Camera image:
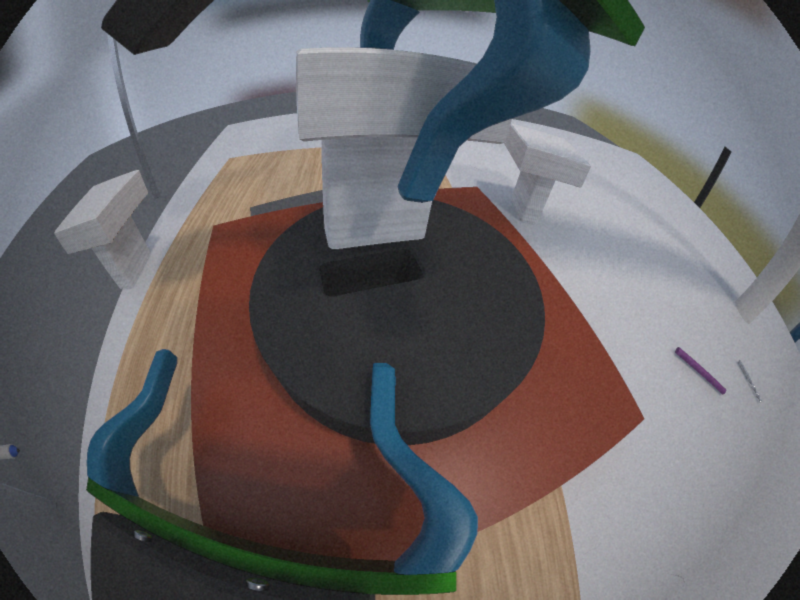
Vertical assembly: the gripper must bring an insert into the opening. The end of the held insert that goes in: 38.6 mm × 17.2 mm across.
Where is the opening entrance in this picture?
(370, 268)
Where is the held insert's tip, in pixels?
(374, 230)
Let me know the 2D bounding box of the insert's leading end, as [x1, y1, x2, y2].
[323, 215, 426, 250]
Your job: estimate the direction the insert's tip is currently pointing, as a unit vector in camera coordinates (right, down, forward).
[-0.11, 0.65, 0.75]
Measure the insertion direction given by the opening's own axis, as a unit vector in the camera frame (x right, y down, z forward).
[-0.08, 0.62, 0.78]
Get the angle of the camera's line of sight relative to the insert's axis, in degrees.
54
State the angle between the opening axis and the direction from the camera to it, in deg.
44
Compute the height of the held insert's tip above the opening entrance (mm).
11.2
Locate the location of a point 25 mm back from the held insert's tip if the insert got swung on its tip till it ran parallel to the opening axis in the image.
(376, 175)
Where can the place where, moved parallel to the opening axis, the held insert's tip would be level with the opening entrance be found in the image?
(374, 251)
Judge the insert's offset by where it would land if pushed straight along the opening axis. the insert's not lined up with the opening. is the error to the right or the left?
to the right
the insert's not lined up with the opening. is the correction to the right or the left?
to the left
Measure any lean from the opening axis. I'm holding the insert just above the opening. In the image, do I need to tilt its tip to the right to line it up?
Yes
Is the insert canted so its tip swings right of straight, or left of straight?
Left
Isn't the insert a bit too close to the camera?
No
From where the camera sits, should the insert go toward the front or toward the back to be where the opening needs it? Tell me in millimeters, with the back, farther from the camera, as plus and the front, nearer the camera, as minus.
-10.6 mm
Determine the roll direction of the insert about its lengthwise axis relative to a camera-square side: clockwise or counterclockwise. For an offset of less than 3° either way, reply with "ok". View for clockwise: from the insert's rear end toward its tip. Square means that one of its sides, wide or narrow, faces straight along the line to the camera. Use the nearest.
counterclockwise
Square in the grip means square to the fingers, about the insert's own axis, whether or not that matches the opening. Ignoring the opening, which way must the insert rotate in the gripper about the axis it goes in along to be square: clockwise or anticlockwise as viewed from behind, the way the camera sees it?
anticlockwise
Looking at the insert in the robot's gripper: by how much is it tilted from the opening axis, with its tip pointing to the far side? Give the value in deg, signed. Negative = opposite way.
-3
